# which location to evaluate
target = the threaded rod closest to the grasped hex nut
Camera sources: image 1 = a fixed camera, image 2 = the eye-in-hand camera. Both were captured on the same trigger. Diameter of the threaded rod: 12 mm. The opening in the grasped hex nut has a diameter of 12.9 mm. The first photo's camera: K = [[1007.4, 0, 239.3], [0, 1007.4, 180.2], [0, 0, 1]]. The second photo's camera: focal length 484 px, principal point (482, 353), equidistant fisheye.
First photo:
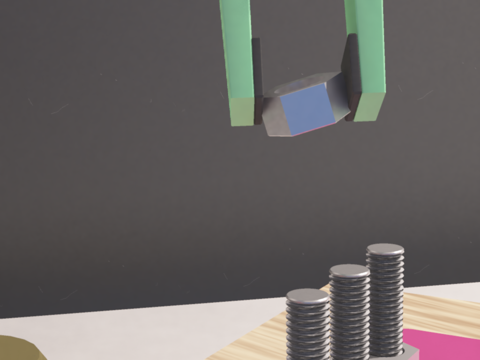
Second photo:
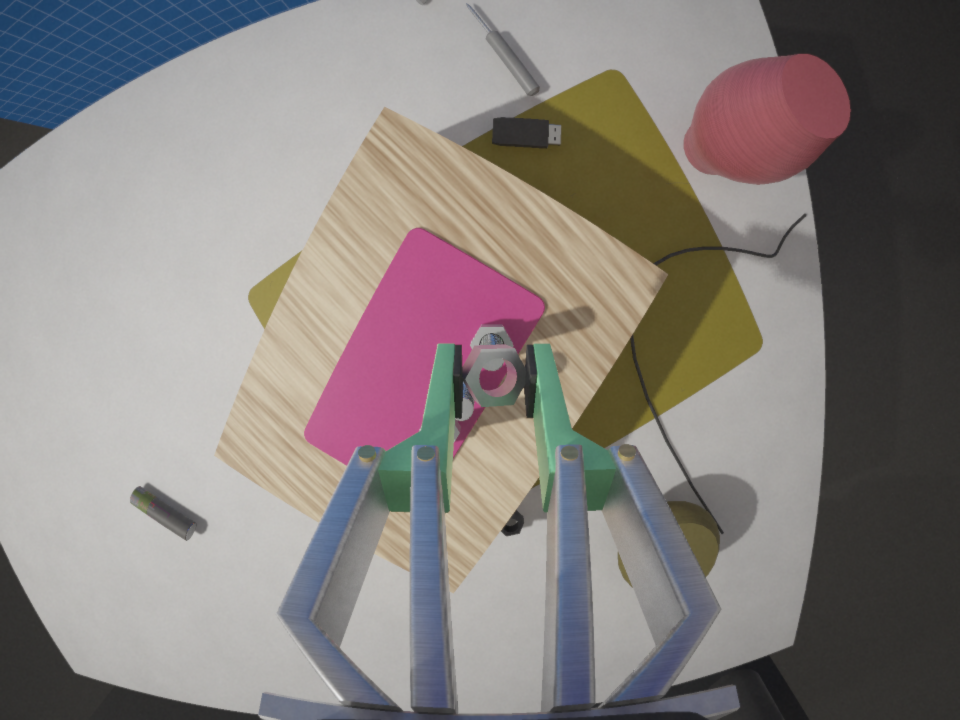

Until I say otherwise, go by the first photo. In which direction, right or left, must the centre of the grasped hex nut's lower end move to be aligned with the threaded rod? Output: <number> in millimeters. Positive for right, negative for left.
-0.9
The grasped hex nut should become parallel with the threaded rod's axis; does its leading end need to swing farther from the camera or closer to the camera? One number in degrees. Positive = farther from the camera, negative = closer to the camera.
-4
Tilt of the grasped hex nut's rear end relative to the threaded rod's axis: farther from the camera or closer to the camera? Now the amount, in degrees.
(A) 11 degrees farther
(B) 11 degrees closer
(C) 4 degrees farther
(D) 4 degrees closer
D
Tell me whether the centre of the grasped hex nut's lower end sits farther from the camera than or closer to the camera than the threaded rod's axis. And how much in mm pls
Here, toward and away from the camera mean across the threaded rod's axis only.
Closer, 4.0 mm
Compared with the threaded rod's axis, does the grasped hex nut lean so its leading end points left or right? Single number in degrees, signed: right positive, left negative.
16
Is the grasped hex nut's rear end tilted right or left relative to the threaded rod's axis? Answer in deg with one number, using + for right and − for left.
-16
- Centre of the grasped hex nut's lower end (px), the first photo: (310, 123)
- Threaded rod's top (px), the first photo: (307, 294)
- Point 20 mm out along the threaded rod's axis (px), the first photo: (307, 220)
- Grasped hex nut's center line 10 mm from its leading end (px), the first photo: (299, 85)
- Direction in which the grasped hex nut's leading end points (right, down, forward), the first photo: [0.30, 0.93, 0.22]
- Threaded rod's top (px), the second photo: (491, 358)
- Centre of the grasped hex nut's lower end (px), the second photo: (489, 372)
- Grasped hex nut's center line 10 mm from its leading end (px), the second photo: (498, 377)
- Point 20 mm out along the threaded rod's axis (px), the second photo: (491, 367)
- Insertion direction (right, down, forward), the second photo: [0.02, -0.18, 0.98]
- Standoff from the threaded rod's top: 45.8 mm
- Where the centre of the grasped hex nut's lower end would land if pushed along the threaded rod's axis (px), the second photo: (490, 349)
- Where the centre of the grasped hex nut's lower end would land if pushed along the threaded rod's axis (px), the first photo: (311, 299)
